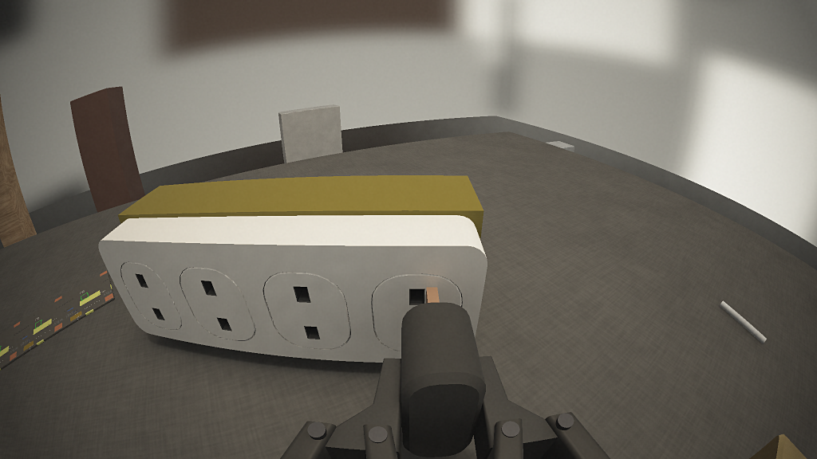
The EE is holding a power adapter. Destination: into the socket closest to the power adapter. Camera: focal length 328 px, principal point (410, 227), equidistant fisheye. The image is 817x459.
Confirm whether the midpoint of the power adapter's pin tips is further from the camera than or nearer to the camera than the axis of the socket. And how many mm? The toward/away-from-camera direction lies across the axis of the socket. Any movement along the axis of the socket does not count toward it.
Nearer, 3 mm
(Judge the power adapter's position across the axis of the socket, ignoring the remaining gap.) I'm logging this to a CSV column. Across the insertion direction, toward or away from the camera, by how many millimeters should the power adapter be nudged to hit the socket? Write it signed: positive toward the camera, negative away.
-3
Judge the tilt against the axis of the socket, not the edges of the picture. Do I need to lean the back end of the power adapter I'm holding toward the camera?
No.
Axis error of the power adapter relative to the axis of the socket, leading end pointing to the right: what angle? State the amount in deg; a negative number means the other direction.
-1.0
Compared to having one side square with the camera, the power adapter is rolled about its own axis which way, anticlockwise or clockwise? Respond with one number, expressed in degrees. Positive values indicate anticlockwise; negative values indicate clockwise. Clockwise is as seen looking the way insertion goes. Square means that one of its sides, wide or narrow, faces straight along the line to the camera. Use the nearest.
-6.2
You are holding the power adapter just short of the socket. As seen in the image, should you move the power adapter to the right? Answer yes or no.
No
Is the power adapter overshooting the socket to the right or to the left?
right
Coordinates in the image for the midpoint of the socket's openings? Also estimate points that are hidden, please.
(416, 317)
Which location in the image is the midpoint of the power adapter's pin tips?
(430, 315)
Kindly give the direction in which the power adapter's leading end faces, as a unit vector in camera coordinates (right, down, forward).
[-0.01, -0.42, 0.91]
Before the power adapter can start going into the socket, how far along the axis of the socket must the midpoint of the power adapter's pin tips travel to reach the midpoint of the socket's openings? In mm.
2 mm
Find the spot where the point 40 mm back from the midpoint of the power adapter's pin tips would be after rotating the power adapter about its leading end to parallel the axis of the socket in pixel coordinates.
(436, 403)
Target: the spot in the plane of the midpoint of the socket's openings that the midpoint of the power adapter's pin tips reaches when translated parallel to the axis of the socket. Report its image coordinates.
(430, 312)
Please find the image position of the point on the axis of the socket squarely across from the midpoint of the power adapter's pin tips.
(416, 321)
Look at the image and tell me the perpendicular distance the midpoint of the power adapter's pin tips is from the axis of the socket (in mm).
6 mm
